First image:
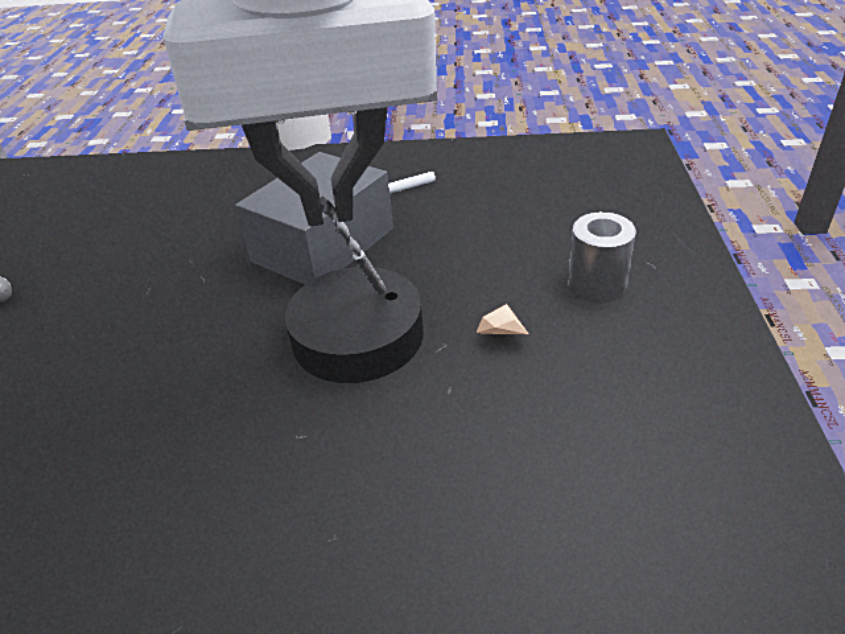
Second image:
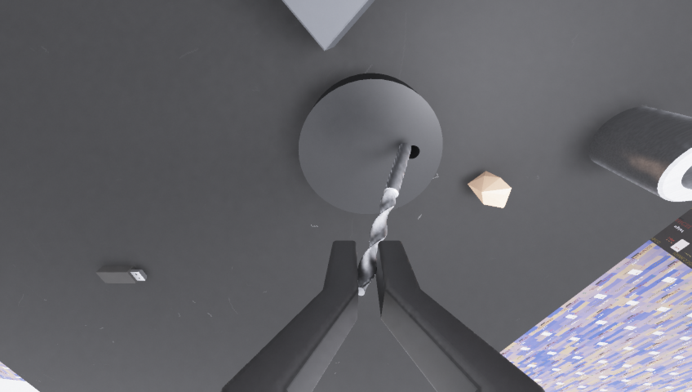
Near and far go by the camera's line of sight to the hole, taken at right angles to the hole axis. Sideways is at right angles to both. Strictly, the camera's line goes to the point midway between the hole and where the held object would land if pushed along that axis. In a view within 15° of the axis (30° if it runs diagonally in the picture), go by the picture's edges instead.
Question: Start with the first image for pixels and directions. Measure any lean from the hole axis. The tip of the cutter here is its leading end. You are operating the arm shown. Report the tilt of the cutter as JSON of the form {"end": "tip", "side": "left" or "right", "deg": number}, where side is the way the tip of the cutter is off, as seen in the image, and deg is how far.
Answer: {"end": "tip", "side": "right", "deg": 16}

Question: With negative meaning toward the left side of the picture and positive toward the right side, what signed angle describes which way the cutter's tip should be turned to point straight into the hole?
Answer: -16°

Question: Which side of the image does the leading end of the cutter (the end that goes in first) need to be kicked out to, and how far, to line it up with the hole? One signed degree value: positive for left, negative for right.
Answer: 16°

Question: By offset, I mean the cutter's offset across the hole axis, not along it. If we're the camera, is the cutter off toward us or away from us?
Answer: away from us

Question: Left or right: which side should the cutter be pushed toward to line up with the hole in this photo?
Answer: right

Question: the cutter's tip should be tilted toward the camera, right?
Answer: yes
